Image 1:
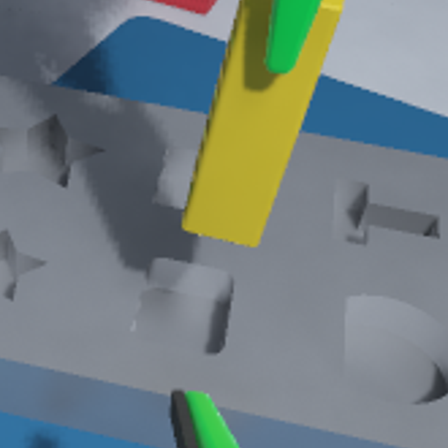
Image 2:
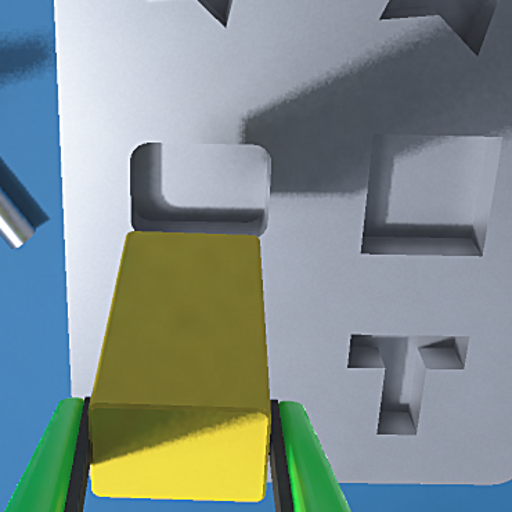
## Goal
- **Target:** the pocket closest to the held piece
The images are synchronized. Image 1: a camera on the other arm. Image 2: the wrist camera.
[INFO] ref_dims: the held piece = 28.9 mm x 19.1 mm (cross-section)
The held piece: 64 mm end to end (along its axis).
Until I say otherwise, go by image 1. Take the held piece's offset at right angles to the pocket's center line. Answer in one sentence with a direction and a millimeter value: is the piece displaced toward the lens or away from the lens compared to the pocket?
It is displaced 1.8 mm toward the lens.
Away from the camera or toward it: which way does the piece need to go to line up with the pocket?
away
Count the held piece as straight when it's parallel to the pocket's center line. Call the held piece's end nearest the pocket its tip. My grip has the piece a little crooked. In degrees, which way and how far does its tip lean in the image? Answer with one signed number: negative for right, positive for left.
2.9°
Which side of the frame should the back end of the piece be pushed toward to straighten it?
Left
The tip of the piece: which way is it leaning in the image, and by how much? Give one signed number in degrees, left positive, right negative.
2.9°
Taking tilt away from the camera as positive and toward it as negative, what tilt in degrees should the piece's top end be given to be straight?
+1.8°
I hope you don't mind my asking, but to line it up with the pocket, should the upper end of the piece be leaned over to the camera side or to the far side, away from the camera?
Far side
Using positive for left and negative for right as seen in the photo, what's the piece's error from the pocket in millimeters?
-4.3 mm
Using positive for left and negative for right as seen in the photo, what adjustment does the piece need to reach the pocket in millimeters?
+4.3 mm
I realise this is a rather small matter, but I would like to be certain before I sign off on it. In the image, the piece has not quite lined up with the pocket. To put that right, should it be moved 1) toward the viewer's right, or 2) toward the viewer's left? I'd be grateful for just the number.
2
